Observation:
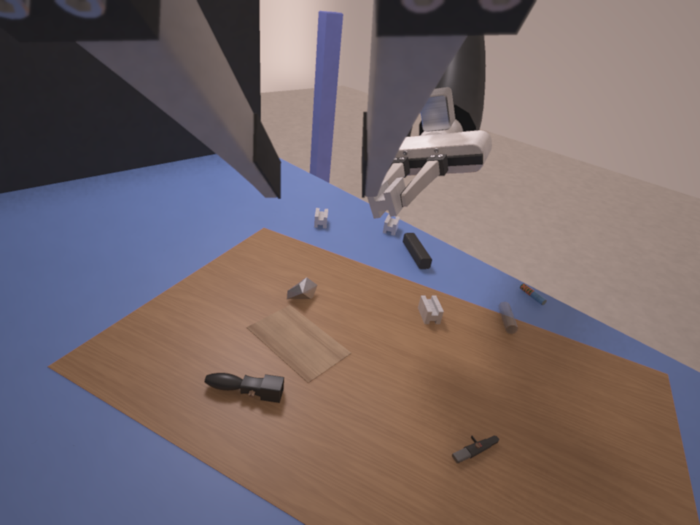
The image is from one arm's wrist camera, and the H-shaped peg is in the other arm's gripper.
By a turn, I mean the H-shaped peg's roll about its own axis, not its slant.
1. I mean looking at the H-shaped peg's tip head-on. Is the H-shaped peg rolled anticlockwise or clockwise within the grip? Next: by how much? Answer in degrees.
Anticlockwise, 7°
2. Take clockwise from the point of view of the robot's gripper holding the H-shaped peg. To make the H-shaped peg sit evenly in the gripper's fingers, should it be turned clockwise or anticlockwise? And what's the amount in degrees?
Anticlockwise, 7°
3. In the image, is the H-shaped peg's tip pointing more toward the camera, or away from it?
Toward
